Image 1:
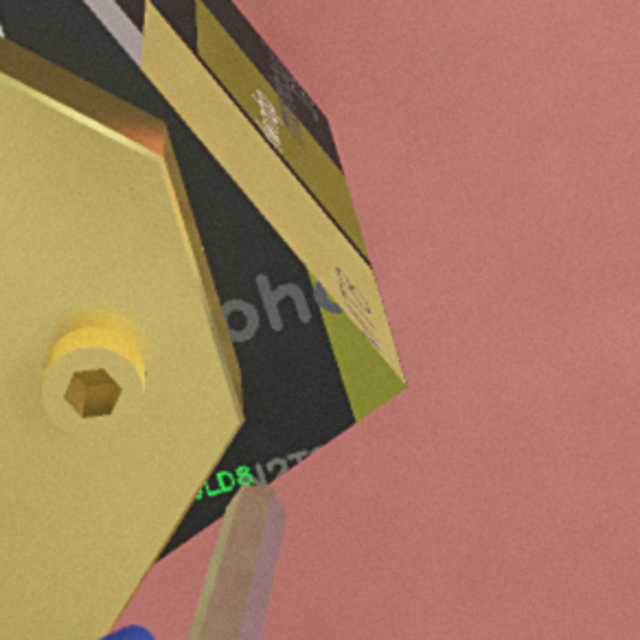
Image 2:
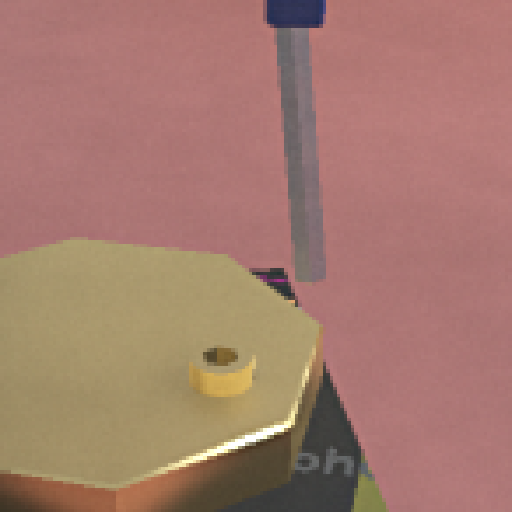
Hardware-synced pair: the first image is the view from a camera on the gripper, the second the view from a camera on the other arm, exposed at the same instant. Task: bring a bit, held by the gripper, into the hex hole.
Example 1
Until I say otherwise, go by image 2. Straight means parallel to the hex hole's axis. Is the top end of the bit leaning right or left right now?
Left

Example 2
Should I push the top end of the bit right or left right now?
Right

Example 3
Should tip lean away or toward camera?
away

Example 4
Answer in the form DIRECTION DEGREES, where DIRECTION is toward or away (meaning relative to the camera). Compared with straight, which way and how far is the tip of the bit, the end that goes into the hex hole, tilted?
toward 11

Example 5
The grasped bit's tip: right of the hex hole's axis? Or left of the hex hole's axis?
right

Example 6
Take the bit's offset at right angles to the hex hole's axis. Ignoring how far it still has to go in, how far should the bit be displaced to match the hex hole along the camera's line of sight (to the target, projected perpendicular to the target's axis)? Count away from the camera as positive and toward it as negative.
+8.0 mm

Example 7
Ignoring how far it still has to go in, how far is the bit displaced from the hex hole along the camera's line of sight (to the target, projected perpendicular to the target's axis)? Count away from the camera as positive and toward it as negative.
-8.0 mm

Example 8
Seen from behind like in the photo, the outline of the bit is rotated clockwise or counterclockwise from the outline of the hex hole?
clockwise

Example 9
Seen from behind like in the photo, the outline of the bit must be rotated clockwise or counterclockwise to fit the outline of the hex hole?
counterclockwise
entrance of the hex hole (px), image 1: [92, 393]
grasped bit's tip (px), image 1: [257, 509]
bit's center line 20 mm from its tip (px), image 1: [226, 629]
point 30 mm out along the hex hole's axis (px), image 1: [72, 576]
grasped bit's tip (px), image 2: [310, 278]
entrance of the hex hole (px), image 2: [221, 356]
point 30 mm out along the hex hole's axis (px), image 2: [221, 188]
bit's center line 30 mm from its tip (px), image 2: [295, 80]
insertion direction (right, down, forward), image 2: [0.00, 0.92, 0.38]
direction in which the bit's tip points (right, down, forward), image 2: [0.09, 0.98, 0.20]
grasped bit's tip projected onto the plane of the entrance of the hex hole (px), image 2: [306, 385]
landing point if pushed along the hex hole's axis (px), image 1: [247, 401]
